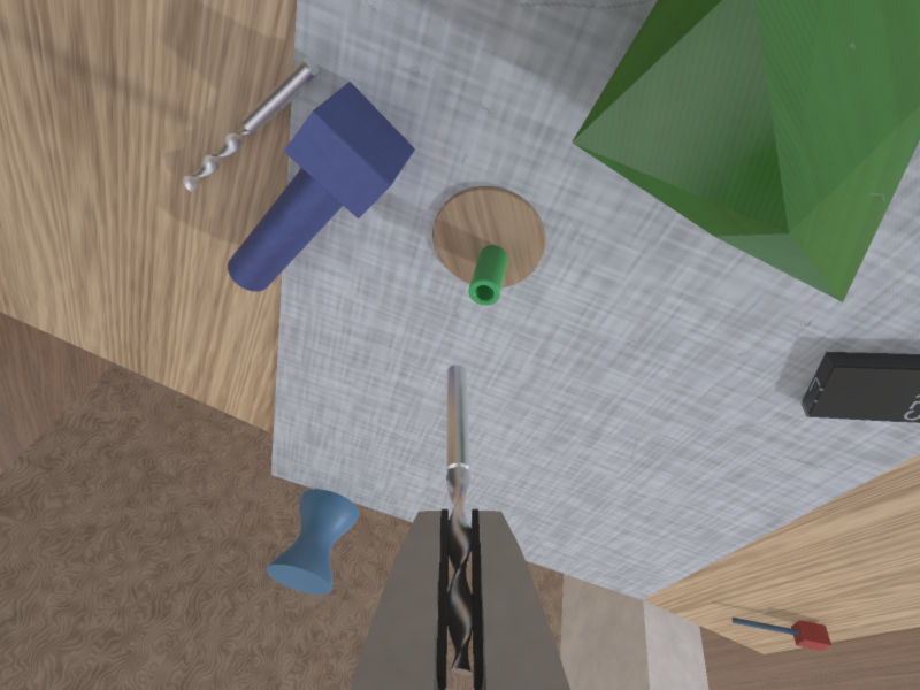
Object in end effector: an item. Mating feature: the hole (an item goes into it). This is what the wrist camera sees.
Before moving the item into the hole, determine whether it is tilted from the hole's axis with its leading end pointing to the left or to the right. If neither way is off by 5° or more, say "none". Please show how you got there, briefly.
Leading end at (456, 370)
50 mm back along its center line: (459, 528)
If it were straight, that would be at (414, 523)
The difference has a component of 44.9 px to the right
At about 4.33 px/mm, that's 44.9 / 4.33 = 10.4 mm
Its tail end leans asin(10.4 / 50) = 12° that way, so its leading end points to the left
Answer: Left

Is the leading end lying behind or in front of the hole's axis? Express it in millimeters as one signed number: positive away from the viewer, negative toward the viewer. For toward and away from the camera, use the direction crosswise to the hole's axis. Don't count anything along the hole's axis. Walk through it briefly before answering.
Leading end at (456, 370), hole at (483, 293)
Gap along the axis ≈ 38.0 mm
Pushed straight in, it lands at (477, 295)
Its miss has a component of 3.8 px away from the viewer
Scale that way ≈ 2.21 px/mm
Offset = 3.8 / 2.21 = 1.7 mm
Answer: +1.7

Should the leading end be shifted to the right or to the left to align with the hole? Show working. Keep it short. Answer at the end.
Leading end at (456, 370), hole at (483, 293)
Gap along the axis ≈ 38.0 mm
Pushed straight in, it lands at (477, 295)
Its miss has a component of 5.6 px to the left
Scale that way ≈ 2.78 px/mm
Offset = 5.6 / 2.78 = 2.0 mm
Answer: Right
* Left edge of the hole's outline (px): (474, 291)
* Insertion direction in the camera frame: [0.19, -0.67, 0.72]
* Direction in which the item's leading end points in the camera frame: [-0.02, -0.69, 0.72]
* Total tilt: 12°
